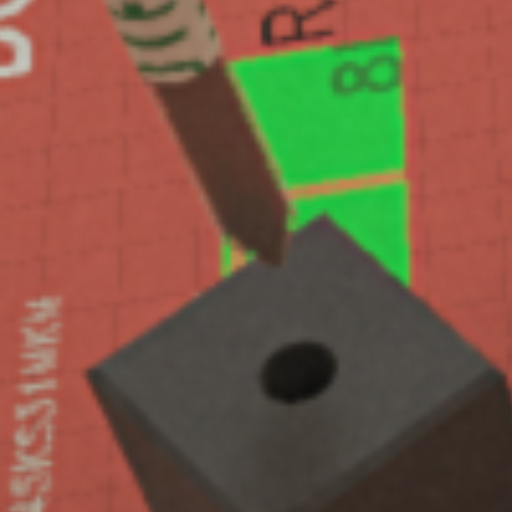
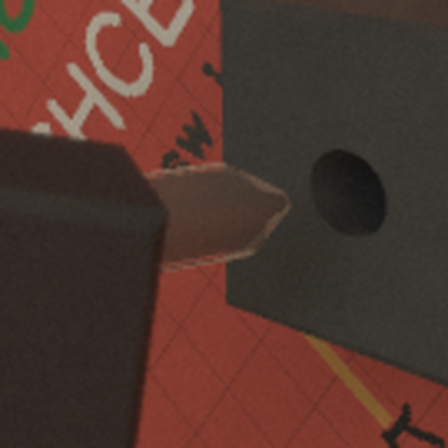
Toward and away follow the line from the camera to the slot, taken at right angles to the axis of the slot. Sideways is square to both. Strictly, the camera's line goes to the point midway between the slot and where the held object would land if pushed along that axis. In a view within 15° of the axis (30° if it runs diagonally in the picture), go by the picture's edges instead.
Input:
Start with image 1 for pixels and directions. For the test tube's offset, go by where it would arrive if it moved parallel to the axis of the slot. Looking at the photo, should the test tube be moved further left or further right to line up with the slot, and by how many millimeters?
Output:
Further left, 3.3 mm
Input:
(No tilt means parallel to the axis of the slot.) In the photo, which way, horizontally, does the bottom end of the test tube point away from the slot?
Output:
Right
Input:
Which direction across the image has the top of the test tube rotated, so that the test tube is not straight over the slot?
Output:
Left
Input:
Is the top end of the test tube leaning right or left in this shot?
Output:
Left.
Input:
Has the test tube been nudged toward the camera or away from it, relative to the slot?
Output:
Away from it
